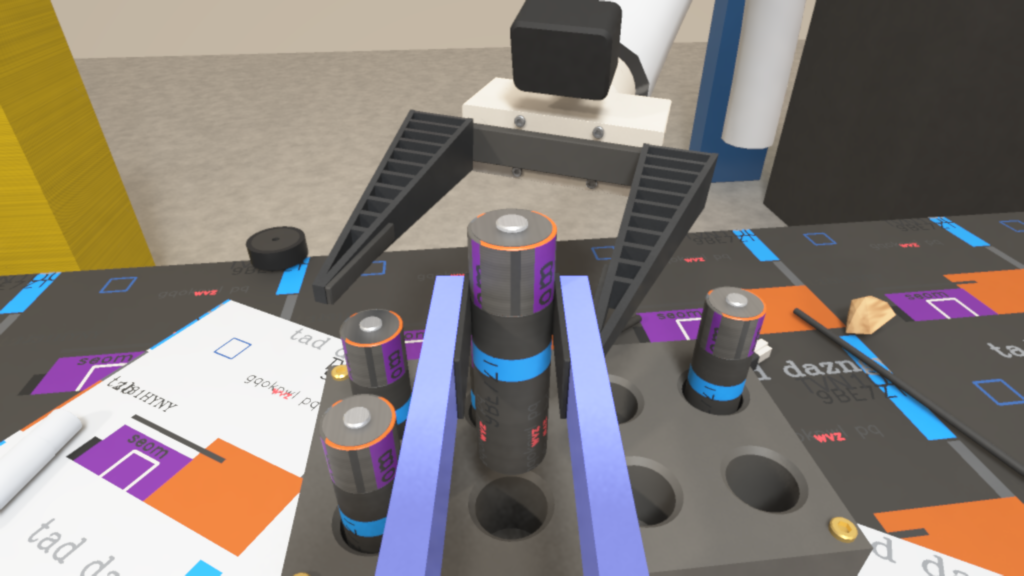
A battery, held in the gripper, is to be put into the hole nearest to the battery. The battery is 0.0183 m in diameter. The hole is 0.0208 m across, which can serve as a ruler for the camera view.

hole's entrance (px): [511, 502]
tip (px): [512, 447]
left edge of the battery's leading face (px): [477, 447]
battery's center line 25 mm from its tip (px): [512, 375]
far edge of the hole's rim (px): [511, 472]
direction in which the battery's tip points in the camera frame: [0.00, 0.84, 0.54]
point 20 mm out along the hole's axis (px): [511, 454]

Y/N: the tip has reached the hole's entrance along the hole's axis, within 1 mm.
no
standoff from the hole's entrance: 21.9 mm
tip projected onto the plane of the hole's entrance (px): [512, 500]
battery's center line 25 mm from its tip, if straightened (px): [512, 376]
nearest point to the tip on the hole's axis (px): [511, 449]

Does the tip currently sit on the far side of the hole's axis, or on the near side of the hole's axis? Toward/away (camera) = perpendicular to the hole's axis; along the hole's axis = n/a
far side

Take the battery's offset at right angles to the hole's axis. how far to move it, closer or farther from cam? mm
closer, 0.7 mm

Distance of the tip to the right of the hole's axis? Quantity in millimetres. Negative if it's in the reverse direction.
0.2

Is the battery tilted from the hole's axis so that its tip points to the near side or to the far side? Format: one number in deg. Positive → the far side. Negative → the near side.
-1
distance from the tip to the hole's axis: 0.7 mm
